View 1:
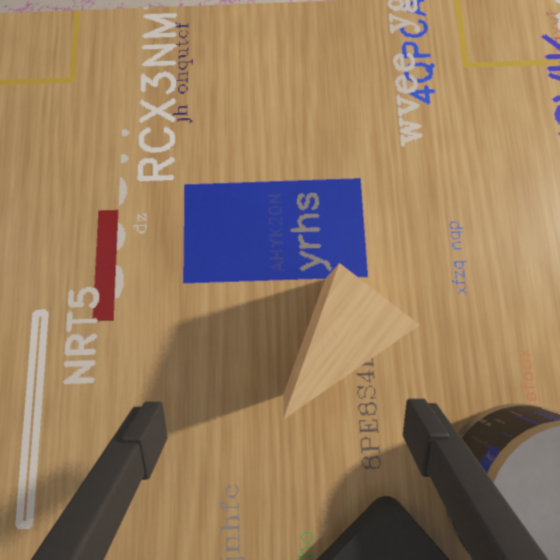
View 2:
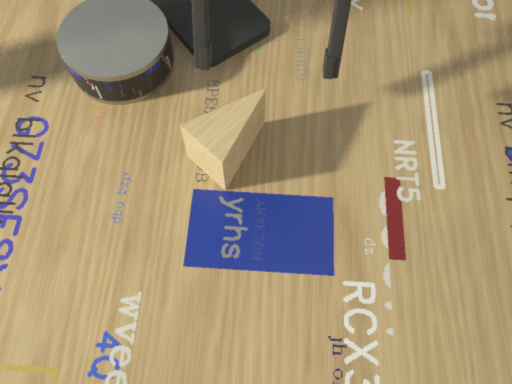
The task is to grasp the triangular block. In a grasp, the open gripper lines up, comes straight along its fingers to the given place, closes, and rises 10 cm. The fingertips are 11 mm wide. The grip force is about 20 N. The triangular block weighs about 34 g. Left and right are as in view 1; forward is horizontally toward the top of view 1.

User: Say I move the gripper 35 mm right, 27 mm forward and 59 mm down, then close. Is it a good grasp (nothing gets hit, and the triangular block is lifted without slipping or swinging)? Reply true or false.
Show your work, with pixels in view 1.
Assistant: Open fingertips: (281, 328) and (425, 326)
Their height above the table: 15 mm
Way in: clear.
The fingers overlap it by 35 mm from their tips.
Width at the pads: 46 mm
Once gripped, the pads press on it head-on.
Weight: about 34 g
Center of mass: (338, 332)
The pads can hold that.
Answer: true
